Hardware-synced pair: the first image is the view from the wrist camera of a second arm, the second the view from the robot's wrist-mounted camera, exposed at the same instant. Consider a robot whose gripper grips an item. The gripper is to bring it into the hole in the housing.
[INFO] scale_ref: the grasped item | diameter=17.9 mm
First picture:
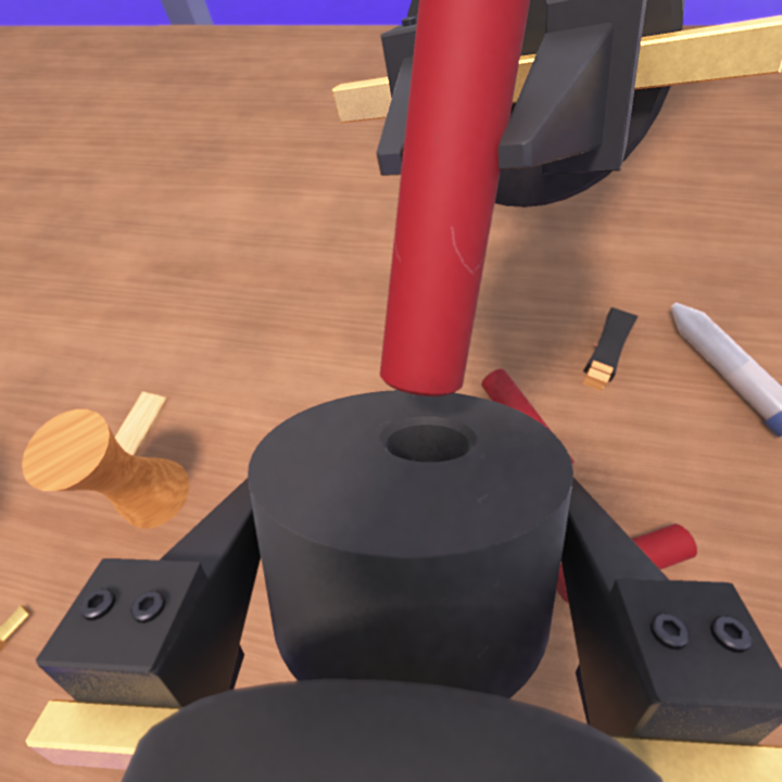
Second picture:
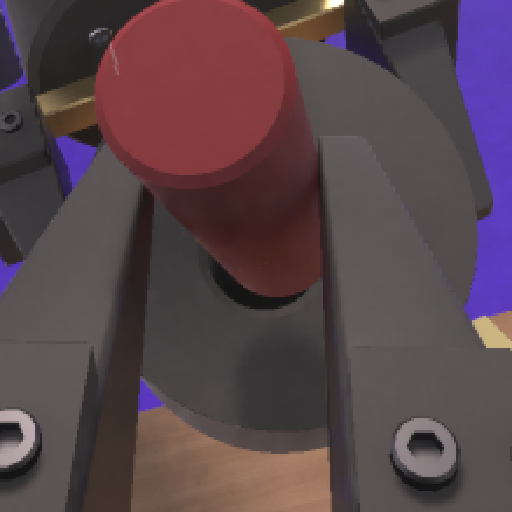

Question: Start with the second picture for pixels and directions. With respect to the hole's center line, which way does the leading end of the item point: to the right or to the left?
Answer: Right
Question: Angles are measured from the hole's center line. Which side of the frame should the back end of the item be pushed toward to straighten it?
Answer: Right
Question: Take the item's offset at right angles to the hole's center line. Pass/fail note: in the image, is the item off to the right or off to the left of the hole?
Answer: Off to the right
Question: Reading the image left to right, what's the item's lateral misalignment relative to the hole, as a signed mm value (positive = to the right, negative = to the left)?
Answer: +2 mm
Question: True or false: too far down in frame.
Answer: True
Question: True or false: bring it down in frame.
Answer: False
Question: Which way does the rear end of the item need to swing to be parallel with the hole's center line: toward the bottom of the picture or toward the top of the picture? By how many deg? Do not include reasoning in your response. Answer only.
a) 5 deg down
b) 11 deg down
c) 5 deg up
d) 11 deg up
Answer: c
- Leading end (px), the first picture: (420, 382)
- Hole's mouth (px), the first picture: (427, 437)
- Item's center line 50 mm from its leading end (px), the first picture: (458, 115)
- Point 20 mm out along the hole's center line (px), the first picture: (428, 349)
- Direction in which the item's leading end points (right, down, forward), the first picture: [-0.11, 0.93, 0.35]
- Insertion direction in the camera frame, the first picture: [0.02, 0.93, 0.38]
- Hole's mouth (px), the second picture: (263, 249)
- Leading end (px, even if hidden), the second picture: (277, 235)
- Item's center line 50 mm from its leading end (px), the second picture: (227, 147)
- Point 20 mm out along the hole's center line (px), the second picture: (261, 213)
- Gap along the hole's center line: 12 mm
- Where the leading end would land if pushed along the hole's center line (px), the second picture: (277, 256)
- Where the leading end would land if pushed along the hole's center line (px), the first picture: (420, 433)
